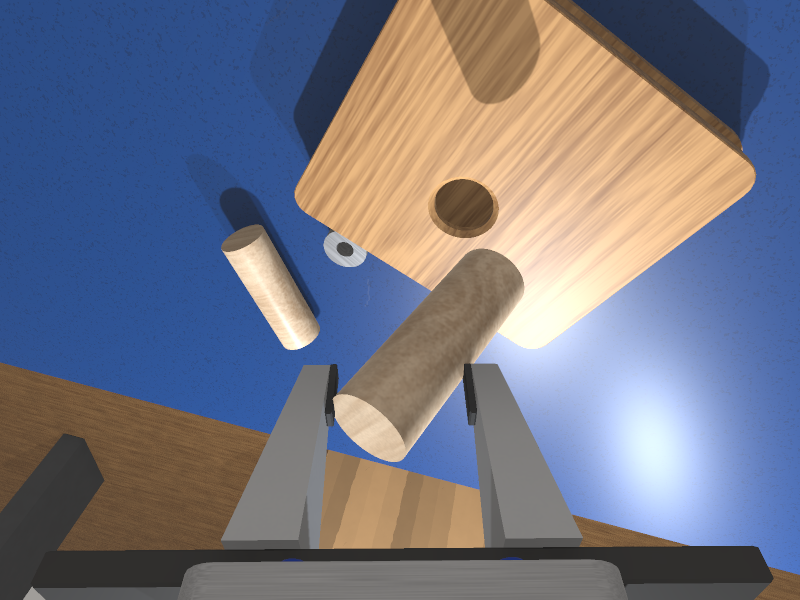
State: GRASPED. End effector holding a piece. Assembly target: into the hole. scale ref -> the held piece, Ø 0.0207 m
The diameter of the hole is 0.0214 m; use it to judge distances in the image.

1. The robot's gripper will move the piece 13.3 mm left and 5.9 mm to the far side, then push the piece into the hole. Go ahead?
No. Tilt the piece's tail end 21 degrees right and 4 degrees to the near side, pivoting on its tip. Then make that move, and slide it straight in.
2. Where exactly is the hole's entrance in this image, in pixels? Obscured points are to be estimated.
x=462, y=208
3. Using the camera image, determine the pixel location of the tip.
x=491, y=279
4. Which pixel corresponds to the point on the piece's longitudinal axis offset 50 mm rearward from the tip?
x=394, y=396
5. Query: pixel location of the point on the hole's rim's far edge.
x=458, y=233
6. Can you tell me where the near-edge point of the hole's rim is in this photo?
x=467, y=182
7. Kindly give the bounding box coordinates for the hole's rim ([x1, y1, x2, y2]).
[433, 181, 493, 233]
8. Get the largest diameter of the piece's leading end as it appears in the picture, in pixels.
72 px
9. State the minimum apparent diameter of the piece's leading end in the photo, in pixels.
50 px
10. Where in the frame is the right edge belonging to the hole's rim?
x=492, y=214
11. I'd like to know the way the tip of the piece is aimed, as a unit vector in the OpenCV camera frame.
[0.56, -0.58, 0.60]
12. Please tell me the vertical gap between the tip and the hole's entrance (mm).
43.7 mm
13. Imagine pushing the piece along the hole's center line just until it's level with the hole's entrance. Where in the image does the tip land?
x=503, y=201
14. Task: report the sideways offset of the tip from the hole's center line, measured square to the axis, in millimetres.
14.6 mm
